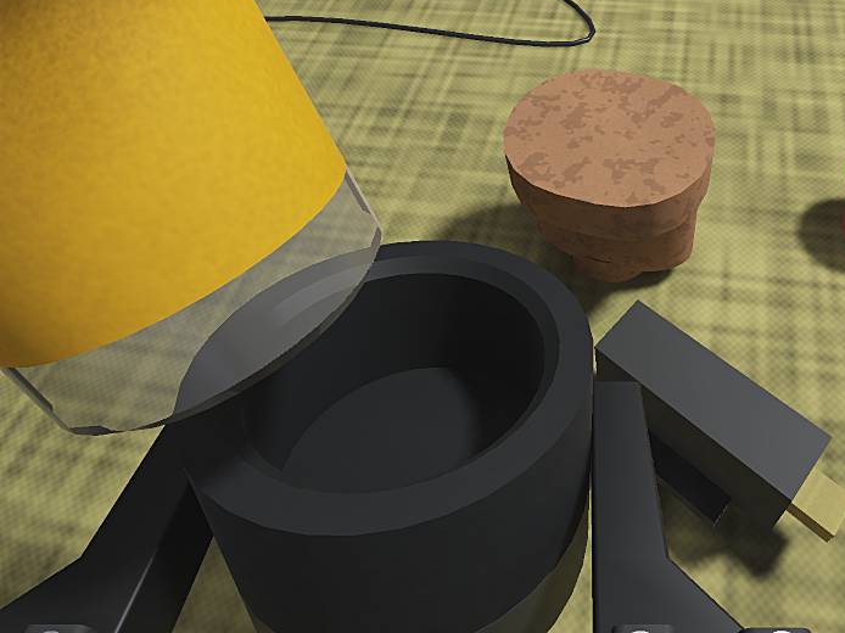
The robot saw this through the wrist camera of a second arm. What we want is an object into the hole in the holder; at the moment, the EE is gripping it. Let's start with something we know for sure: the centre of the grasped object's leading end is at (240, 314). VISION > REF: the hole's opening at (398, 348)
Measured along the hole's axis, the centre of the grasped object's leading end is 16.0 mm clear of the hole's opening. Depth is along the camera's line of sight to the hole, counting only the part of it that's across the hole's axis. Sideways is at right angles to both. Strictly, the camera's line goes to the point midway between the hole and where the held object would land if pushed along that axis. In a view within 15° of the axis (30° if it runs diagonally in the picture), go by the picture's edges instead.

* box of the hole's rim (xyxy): [237, 263, 544, 476]
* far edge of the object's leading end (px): (245, 257)
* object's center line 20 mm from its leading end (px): (118, 151)
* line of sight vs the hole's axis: 49°
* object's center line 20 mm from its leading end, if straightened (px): (185, 142)
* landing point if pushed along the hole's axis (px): (273, 419)
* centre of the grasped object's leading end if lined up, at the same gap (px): (381, 250)

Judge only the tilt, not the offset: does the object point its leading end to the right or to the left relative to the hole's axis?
right

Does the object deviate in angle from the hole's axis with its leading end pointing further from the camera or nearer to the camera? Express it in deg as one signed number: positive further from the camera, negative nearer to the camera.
-9

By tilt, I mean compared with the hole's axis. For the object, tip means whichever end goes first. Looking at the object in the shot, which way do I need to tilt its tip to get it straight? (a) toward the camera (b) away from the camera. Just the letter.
b

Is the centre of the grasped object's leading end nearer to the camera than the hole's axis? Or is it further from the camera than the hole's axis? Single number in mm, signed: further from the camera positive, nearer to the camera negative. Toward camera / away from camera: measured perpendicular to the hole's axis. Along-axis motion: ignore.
-6
